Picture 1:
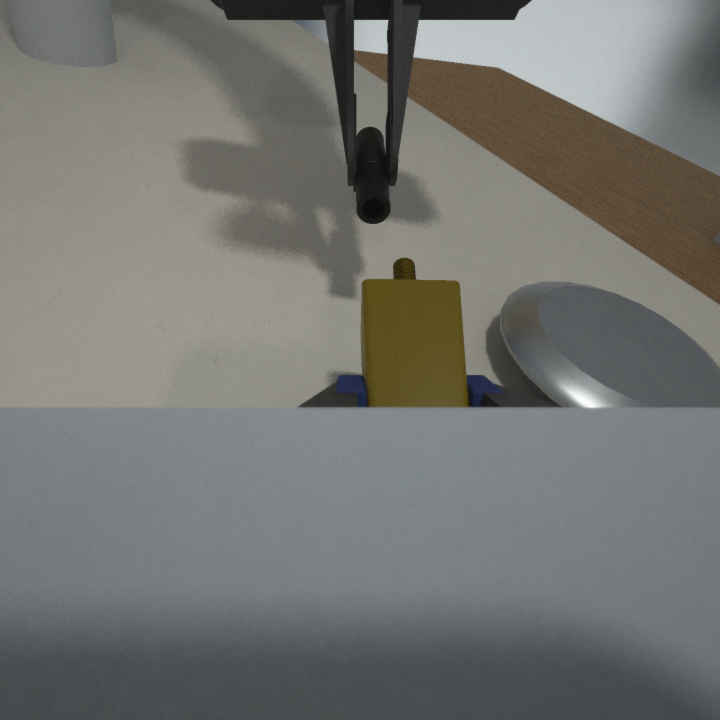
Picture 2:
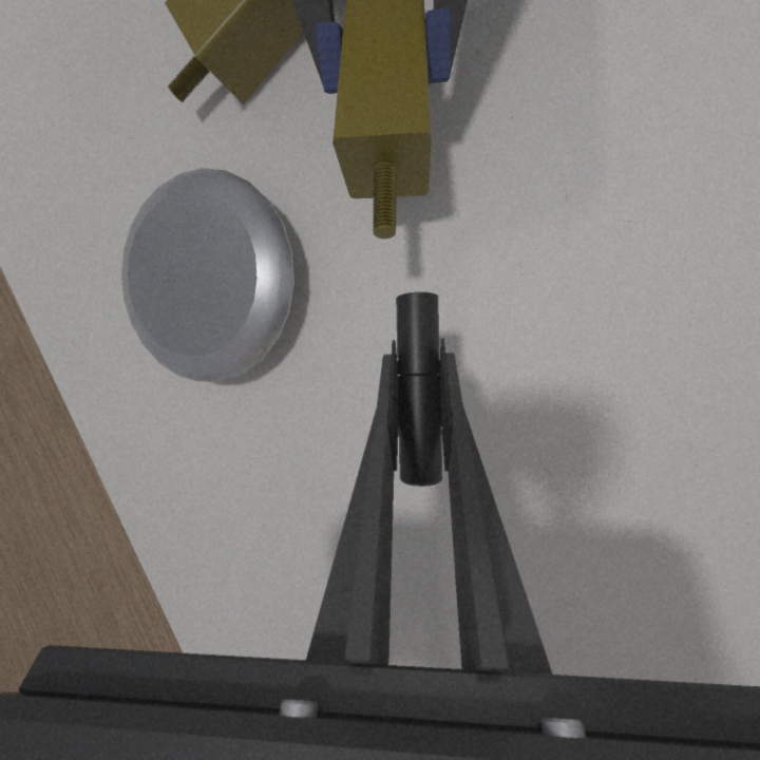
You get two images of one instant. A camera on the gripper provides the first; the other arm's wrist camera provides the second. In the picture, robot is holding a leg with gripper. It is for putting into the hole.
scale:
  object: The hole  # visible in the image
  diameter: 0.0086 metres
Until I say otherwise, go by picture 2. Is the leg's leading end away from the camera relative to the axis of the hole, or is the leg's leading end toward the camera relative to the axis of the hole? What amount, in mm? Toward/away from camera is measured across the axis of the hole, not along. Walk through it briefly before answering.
Picture 2: tip at [384, 233], hole at [417, 297]
Picture 1: tip at [403, 265], hole at [373, 209]
Let g be the gap along the axis, d the offset away from picture 2's camera, and s the offset to the right in picture 2
s ≈ -10.1 mm
In picture 2 it looks 21.3 mm out along the axis: 0.97 g - 0.25 d - 0.01 s = 21.3
In picture 1 it looks 19.9 mm out along the axis: 0.53 g + 0.85 d - 0.04 s = 19.9
Solving: g = 23.9 mm, d = 8.0 mm
Answer: away, 8.0 mm

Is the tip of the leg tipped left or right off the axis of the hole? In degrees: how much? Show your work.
Tip at [384, 233]
50 mm back along its center line: [386, 96]
If it were straight, that would be at [381, 87]
The difference has a component of 4.5 px right
At about 2.92 px/mm, that's 4.5 / 2.92 = 1.5 mm
Its tail end leans asin(1.5 / 50) = 2° that way, so its tip points left
Answer: left, 2°

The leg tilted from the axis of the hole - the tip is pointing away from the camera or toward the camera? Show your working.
Tip at [384, 233]
50 mm back along its center line: [386, 96]
If it were straight, that would be at [381, 87]
The difference has a component of 8.8 px away from the camera
At about 2.49 px/mm, that's 8.8 / 2.49 = 3.5 mm
Its tail end leans asin(3.5 / 50) = 4° that way, so its tip points toward the camera
Answer: toward
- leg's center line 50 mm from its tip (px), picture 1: [410, 382]
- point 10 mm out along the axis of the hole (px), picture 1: [374, 224]
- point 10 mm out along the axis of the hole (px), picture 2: [416, 265]
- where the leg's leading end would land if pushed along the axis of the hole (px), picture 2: [385, 304]
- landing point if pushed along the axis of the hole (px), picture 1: [399, 226]

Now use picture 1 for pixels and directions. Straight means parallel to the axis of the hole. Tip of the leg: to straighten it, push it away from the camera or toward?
Away

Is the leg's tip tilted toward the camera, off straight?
Yes.
